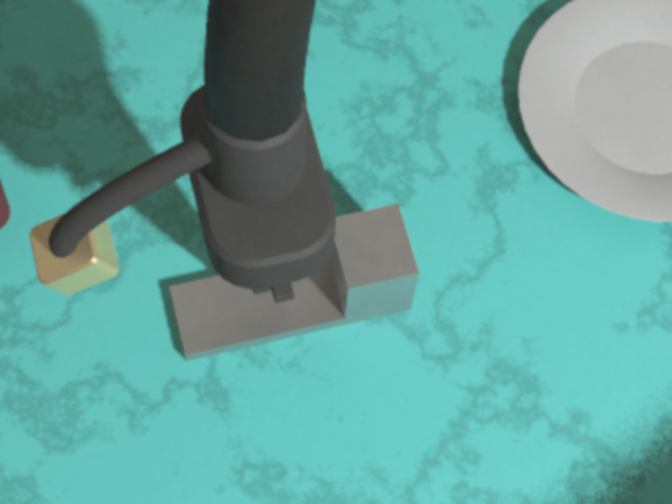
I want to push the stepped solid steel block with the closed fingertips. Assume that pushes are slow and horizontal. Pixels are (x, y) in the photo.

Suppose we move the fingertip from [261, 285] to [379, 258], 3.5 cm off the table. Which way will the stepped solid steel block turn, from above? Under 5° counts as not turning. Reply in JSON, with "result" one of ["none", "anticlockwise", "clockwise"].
{"result": "none"}

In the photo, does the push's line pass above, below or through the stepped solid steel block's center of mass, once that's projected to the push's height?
Through it

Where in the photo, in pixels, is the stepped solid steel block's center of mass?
[335, 277]

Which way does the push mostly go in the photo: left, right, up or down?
right
